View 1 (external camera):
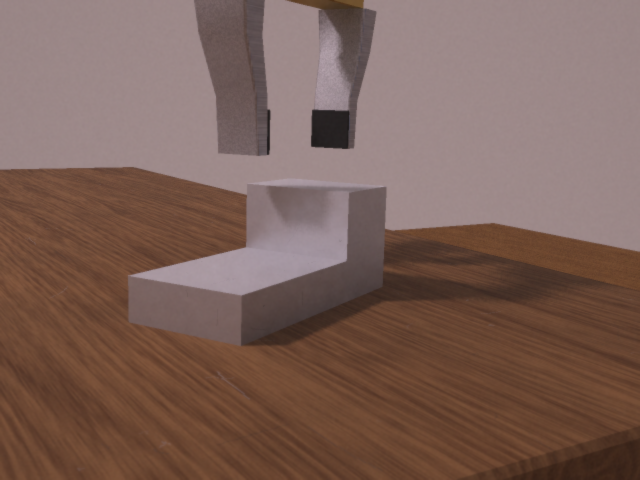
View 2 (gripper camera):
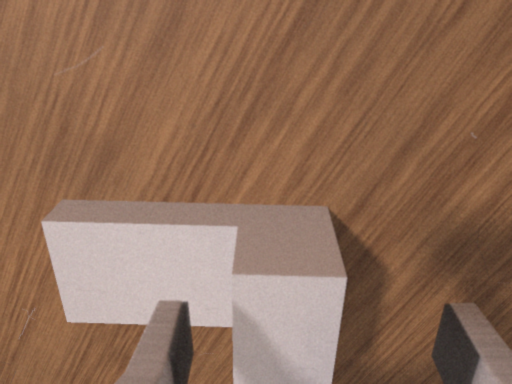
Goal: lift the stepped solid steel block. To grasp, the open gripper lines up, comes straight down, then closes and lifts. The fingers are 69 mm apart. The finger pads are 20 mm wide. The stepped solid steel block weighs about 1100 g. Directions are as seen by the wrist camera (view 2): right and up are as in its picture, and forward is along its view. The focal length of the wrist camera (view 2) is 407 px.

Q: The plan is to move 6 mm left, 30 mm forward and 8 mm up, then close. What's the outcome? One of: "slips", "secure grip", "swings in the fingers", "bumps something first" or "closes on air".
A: secure grip

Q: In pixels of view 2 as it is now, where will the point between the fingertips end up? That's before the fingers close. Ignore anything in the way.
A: (284, 276)

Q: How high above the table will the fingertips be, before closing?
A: 28 mm

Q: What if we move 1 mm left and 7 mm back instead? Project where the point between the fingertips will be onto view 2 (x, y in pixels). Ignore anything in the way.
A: (313, 338)

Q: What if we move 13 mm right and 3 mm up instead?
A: (358, 316)

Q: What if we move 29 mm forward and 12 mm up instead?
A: (301, 268)

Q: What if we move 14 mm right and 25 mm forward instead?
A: (344, 304)

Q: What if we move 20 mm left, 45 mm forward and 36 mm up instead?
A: (246, 197)

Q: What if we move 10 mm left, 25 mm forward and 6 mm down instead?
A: (274, 321)
